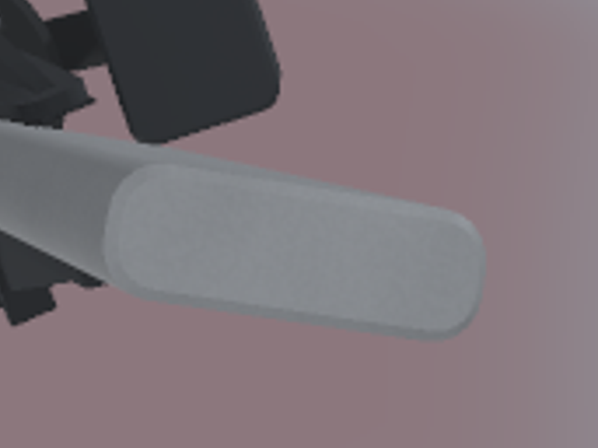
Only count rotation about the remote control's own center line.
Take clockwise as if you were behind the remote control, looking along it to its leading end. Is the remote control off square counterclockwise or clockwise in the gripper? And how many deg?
31° counterclockwise
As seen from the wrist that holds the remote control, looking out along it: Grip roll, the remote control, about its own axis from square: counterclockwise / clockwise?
Counterclockwise
